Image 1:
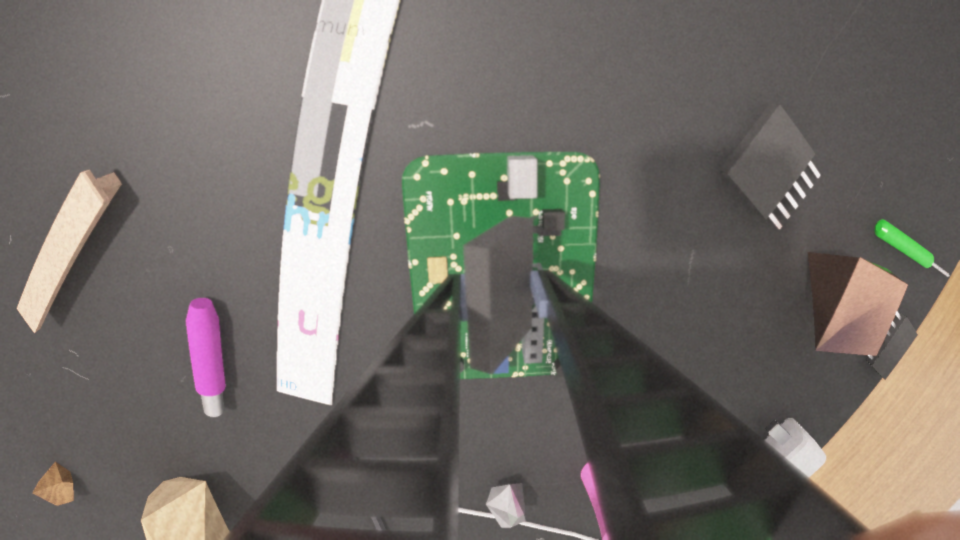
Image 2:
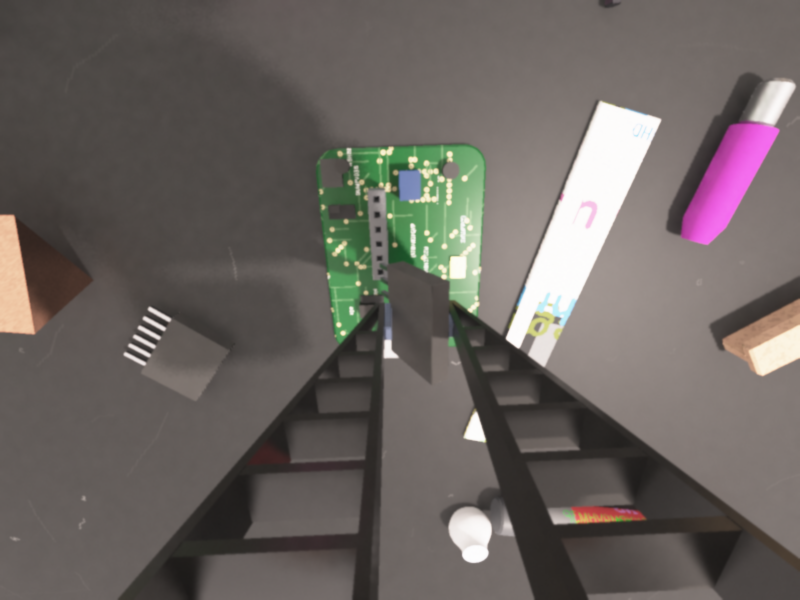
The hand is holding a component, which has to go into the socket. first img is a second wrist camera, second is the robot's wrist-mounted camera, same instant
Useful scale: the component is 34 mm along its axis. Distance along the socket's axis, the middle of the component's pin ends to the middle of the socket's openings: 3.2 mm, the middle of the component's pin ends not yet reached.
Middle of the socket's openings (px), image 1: (534, 322)
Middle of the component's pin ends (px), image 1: (535, 261)
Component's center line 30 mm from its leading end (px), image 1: (486, 306)
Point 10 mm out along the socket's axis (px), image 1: (539, 339)
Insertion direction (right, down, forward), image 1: [-0.02, -0.39, 0.92]
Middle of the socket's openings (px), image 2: (378, 237)
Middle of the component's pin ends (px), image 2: (383, 298)
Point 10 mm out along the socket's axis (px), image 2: (377, 243)
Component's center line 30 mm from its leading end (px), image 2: (432, 330)
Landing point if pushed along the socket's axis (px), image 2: (383, 295)
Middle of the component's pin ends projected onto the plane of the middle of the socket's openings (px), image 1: (533, 257)
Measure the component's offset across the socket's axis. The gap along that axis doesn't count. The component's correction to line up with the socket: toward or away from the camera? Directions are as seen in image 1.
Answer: Away
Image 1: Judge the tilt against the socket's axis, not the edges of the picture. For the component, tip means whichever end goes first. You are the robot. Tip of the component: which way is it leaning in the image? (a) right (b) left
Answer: a
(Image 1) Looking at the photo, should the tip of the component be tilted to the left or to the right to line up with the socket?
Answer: To the left.
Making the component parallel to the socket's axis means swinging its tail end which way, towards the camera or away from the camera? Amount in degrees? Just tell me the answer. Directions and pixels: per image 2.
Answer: Away, 4 deg
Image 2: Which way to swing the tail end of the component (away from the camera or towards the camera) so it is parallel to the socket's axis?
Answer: Away
